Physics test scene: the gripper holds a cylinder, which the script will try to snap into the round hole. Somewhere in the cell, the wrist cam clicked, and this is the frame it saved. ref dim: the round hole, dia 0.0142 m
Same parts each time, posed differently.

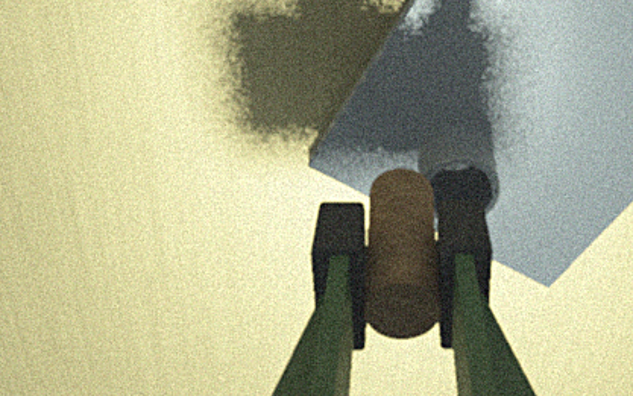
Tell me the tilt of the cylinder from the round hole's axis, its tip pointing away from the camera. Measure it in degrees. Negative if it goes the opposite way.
0
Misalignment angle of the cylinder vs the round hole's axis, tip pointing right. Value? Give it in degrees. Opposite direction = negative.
0
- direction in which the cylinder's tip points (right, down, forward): [-0.03, -0.64, 0.77]
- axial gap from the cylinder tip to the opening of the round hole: 1.6 mm

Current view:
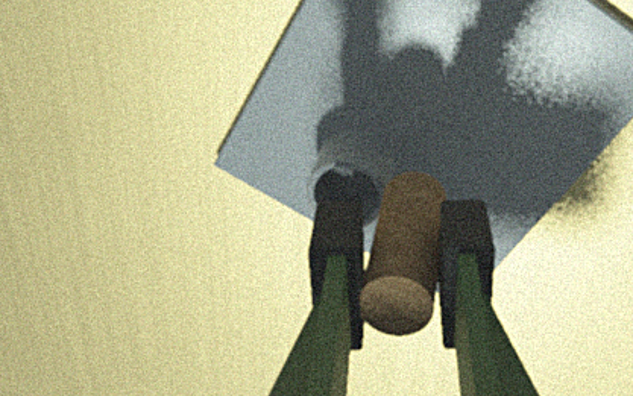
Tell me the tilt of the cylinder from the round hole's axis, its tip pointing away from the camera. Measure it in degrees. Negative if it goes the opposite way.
0
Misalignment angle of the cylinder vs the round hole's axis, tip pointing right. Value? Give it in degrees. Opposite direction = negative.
0
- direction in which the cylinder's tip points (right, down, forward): [0.08, -0.59, 0.80]
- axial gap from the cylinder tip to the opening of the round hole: 0.7 mm

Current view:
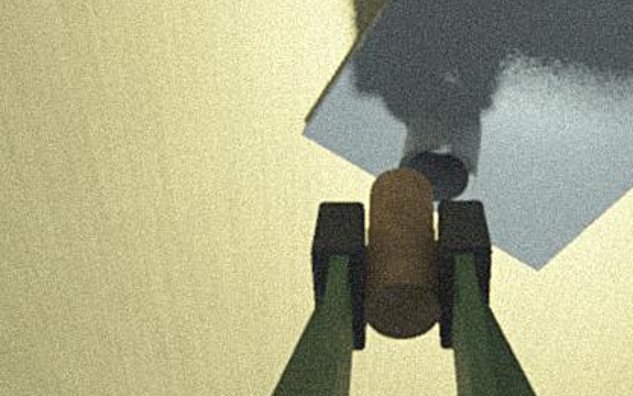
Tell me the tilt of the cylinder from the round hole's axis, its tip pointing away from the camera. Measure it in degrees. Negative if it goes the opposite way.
6
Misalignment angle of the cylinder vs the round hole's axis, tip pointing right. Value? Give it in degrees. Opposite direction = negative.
-8
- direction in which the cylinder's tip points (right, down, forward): [-0.03, -0.64, 0.77]
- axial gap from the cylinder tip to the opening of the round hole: 7.4 mm

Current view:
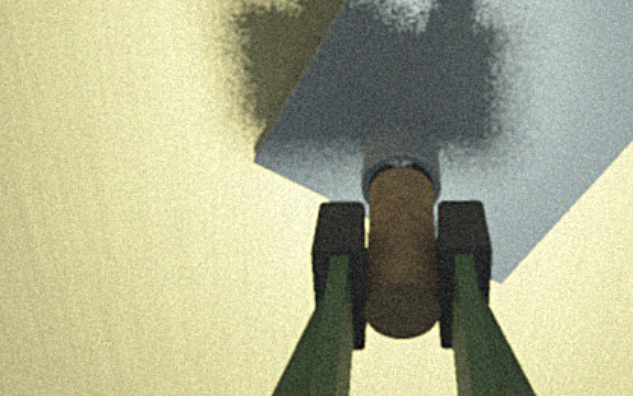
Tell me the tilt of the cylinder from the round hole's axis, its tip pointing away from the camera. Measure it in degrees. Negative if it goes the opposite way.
0
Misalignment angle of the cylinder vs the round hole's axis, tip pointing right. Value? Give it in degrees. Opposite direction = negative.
0
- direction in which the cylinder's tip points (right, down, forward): [-0.03, -0.64, 0.77]
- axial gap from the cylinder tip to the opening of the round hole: 2.3 mm

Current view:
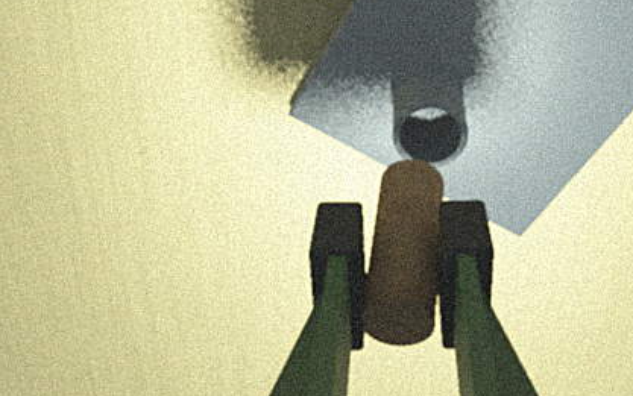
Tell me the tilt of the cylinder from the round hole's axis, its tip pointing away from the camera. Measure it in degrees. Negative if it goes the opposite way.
-9
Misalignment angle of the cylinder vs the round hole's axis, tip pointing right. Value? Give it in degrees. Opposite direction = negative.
6
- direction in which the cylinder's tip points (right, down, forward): [0.06, -0.76, 0.65]
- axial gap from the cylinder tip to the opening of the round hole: 19.1 mm

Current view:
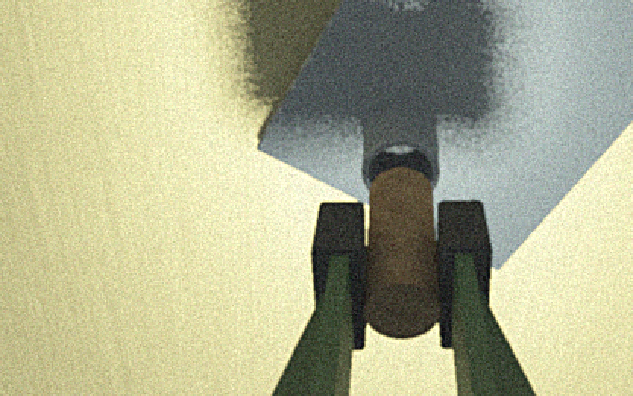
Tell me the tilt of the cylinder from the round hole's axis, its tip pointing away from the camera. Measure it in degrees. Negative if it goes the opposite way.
0
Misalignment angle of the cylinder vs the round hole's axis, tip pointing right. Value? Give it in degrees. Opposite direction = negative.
0
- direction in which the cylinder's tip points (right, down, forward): [-0.03, -0.64, 0.77]
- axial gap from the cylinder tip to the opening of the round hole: 8.3 mm

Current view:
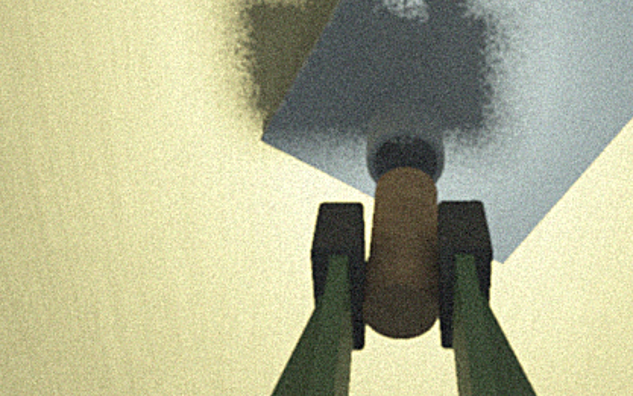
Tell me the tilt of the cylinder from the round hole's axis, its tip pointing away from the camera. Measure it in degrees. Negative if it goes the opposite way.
-1
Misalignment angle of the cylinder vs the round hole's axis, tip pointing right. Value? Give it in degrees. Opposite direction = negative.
2
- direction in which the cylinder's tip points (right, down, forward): [0.01, -0.64, 0.76]
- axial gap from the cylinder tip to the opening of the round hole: 9.6 mm

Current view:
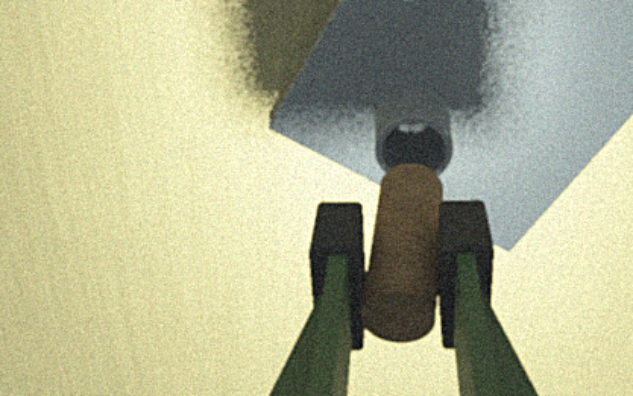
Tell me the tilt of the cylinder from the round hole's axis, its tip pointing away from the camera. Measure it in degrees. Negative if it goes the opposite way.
-5
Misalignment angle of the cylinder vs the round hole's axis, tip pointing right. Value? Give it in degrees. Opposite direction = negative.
5
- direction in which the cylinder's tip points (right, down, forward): [0.05, -0.70, 0.71]
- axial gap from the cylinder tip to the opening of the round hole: 11.4 mm
